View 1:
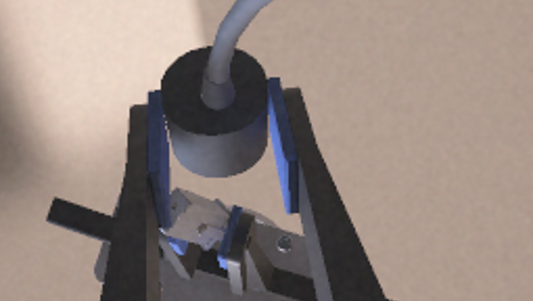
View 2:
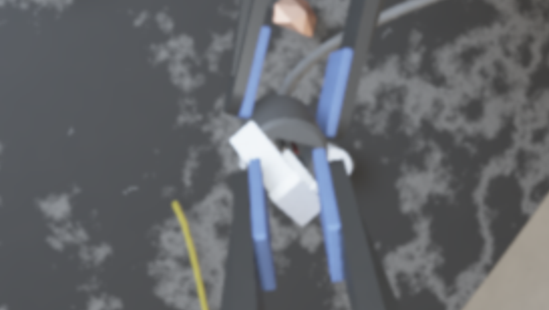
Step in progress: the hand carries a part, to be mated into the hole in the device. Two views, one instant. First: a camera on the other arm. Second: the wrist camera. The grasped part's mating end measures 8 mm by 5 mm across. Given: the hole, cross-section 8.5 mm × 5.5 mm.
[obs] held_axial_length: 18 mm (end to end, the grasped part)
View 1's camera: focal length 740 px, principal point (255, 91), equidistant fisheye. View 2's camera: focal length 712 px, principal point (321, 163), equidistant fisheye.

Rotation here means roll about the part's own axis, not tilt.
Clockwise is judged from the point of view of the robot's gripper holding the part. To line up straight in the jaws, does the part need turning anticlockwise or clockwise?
clockwise
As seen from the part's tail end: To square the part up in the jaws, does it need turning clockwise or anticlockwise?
clockwise
